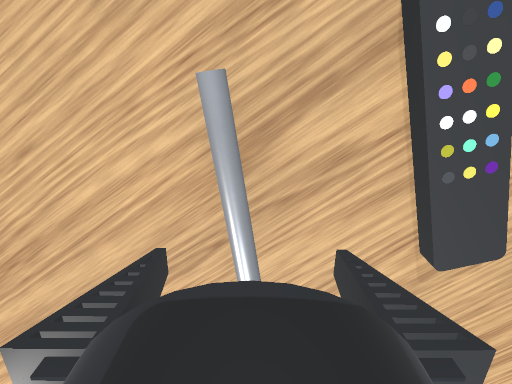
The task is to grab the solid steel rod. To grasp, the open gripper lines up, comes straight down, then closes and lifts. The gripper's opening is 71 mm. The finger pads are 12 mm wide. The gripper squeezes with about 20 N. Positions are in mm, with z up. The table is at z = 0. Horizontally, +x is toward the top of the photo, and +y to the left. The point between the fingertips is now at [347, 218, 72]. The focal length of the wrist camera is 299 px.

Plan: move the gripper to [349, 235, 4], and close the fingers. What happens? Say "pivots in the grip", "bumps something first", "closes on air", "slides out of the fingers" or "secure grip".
secure grip

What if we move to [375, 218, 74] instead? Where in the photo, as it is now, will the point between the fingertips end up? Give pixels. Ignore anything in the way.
[250, 203]

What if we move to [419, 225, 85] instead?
[227, 82]

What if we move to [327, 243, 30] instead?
[208, 249]
